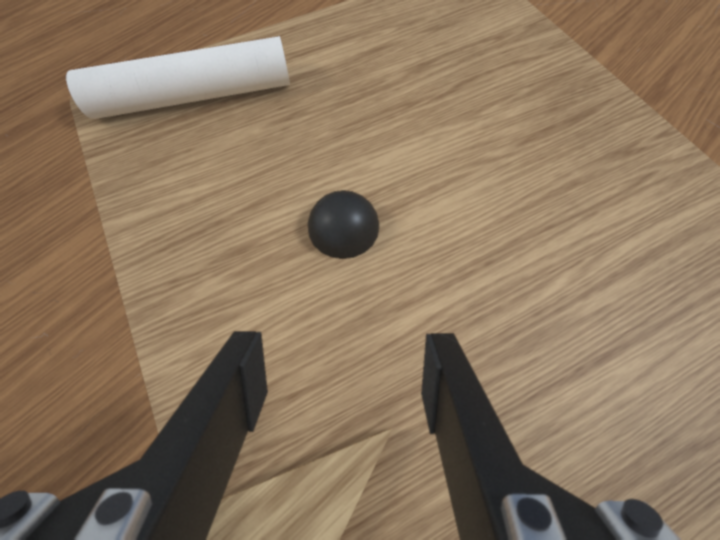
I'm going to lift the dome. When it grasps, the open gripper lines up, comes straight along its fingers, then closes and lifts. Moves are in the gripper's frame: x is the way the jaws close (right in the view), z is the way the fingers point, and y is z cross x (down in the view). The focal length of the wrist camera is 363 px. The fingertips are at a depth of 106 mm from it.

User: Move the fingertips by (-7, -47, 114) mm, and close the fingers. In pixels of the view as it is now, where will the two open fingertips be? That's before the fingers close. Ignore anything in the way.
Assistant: (298, 161) and (383, 161)

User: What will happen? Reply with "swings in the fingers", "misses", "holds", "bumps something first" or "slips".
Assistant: misses
